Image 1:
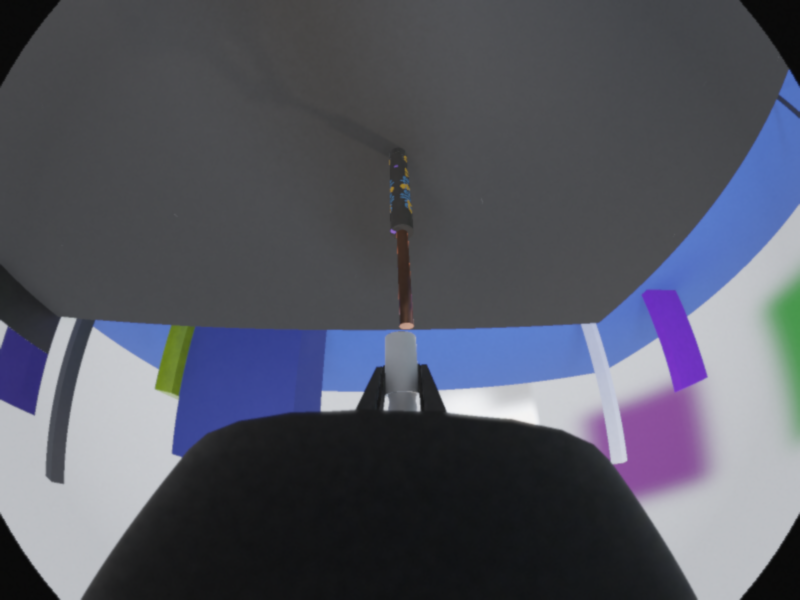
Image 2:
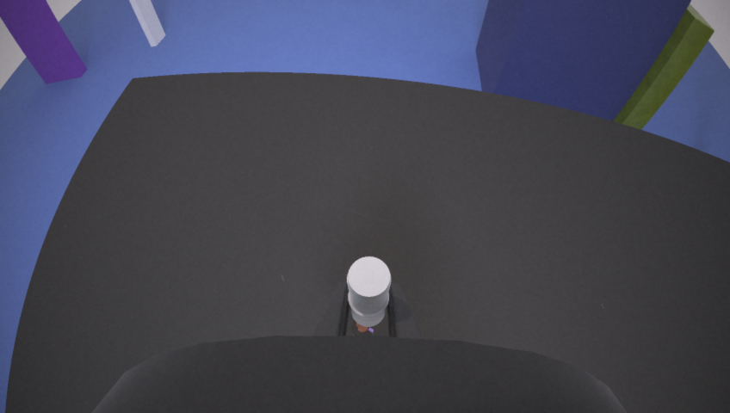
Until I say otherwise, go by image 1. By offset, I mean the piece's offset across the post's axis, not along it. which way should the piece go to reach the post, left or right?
right
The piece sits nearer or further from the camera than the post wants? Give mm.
Nearer, 1 mm.
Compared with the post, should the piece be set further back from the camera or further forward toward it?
Further back
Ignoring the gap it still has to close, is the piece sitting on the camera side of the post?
Yes
